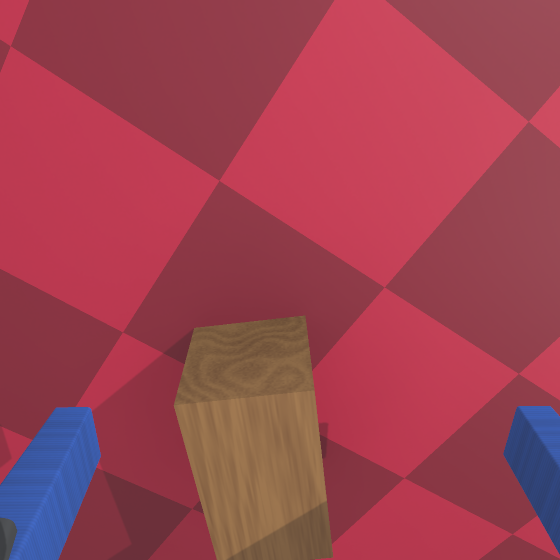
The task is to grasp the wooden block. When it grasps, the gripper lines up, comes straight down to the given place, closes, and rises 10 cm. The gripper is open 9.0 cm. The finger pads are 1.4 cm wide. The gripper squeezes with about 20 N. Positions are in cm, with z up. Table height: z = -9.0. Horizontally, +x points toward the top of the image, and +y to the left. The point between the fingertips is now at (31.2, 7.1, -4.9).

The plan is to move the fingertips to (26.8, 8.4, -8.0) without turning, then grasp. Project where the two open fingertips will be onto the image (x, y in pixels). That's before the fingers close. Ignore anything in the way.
(112, 467) and (398, 466)

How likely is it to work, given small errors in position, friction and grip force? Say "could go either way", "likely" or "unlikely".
likely
